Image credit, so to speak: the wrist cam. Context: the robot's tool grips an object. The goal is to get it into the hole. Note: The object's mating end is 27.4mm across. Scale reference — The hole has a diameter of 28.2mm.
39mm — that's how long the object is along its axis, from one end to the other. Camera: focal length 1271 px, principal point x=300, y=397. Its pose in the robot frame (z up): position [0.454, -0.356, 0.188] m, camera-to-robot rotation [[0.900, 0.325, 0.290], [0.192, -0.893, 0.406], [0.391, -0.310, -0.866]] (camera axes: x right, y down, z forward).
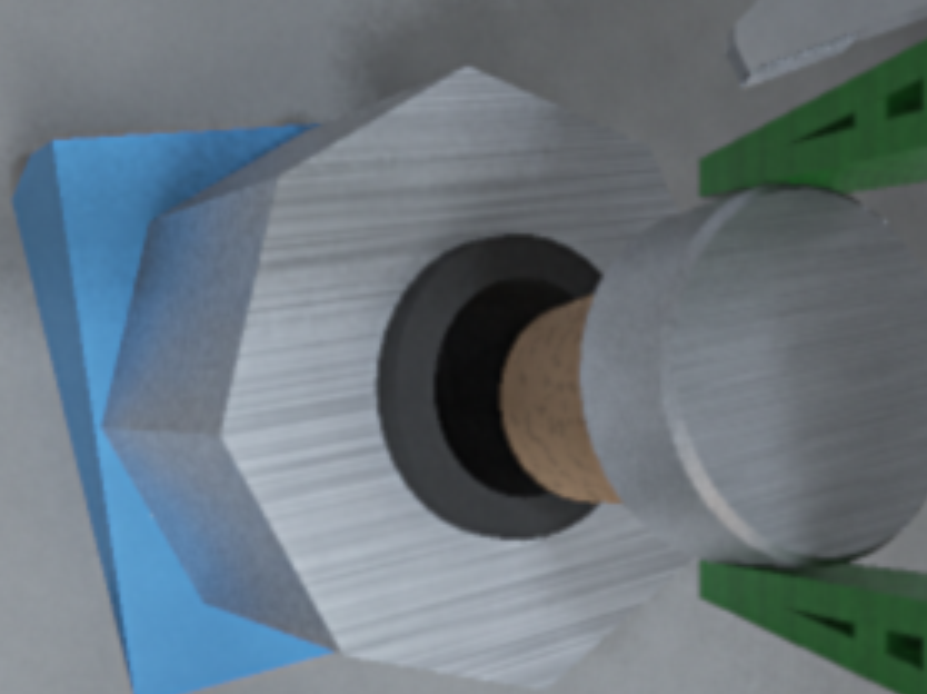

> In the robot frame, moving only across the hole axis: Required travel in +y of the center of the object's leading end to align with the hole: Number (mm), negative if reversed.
-0.3
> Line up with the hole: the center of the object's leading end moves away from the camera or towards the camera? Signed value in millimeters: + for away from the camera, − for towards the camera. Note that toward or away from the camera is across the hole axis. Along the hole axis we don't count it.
-5.7
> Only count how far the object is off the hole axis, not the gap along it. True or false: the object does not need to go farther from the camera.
True
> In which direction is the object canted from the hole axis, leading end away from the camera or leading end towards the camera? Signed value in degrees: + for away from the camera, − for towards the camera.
4
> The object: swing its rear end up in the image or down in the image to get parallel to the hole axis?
Down
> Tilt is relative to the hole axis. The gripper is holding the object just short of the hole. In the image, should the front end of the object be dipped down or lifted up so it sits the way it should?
up
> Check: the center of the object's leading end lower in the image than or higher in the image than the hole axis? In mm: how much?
2.0 mm lower
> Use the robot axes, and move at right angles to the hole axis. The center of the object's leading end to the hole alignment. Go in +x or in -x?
-x
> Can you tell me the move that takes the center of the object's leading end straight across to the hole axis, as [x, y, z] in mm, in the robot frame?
[-5.9, -0.3, 0.9]
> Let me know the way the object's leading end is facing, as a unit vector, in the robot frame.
[-0.07, 0.22, -0.97]
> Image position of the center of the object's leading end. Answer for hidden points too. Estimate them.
x=585, y=402
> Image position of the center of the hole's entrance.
x=526, y=387
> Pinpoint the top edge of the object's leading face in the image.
x=580, y=306
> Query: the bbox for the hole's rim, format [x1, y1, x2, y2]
[433, 276, 612, 497]
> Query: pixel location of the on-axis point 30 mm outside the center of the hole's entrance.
x=699, y=385
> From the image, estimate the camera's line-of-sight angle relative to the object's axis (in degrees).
36
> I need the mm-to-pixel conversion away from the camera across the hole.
6.4
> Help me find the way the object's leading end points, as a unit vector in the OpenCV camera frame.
[-0.40, 0.08, 0.91]
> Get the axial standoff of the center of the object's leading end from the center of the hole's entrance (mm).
4.6
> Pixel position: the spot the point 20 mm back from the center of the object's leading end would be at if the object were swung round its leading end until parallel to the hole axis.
x=702, y=403
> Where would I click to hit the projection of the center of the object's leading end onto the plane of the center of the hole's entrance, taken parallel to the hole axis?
x=561, y=402
